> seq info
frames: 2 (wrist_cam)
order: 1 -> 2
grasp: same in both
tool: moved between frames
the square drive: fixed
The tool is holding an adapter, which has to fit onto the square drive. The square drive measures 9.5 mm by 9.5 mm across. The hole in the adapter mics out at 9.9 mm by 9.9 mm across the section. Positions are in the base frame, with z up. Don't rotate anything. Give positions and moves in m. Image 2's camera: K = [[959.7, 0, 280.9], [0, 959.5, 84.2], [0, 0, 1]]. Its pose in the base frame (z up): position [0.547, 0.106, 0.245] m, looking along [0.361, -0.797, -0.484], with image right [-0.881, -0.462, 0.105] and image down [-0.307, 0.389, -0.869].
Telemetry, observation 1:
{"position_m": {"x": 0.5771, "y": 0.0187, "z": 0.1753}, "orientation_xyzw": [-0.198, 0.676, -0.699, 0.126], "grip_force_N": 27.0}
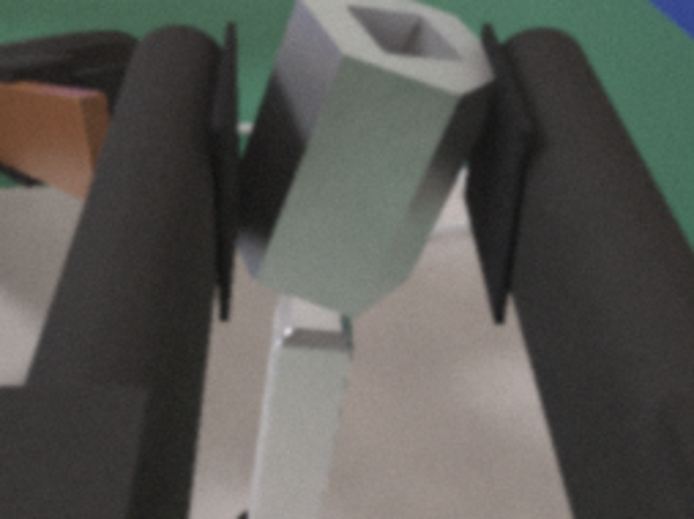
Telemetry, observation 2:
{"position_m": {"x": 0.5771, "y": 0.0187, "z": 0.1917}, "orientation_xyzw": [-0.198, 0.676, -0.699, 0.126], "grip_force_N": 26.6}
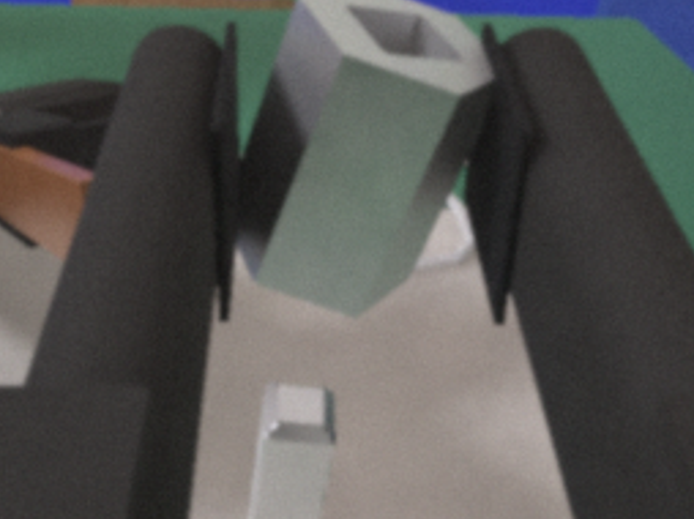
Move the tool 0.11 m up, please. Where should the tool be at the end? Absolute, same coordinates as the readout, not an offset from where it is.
{"x": 0.5771, "y": 0.0187, "z": 0.3017}

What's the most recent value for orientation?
[-0.198, 0.676, -0.699, 0.126]

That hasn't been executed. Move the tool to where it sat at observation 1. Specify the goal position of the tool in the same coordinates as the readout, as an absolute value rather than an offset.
{"x": 0.5771, "y": 0.0187, "z": 0.1753}
